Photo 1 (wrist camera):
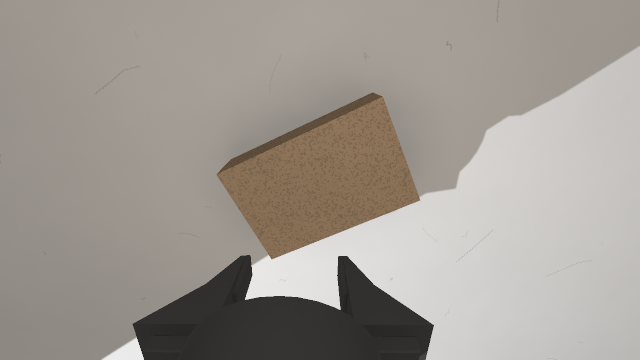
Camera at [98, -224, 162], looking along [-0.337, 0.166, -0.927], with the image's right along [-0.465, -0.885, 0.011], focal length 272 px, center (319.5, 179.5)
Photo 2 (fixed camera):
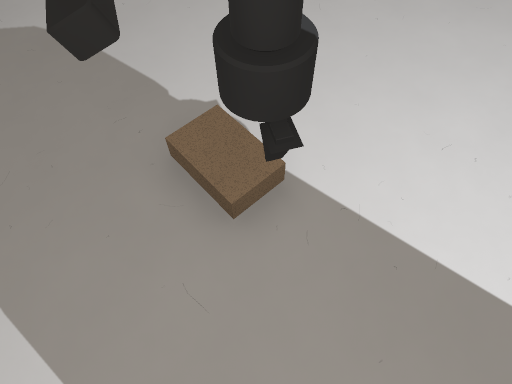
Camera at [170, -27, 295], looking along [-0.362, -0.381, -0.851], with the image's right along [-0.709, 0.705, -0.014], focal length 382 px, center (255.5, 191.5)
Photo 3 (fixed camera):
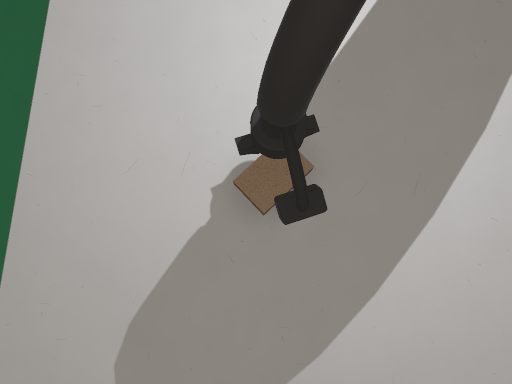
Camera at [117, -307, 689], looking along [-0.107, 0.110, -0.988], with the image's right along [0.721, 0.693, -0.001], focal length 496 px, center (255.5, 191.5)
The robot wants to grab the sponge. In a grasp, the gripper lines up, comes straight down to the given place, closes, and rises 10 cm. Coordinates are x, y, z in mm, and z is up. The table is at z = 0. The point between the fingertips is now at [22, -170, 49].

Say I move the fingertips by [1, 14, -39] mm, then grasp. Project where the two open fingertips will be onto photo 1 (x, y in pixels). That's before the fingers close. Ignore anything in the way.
[246, 232] and [313, 233]

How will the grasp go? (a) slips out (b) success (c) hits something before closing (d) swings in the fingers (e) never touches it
c
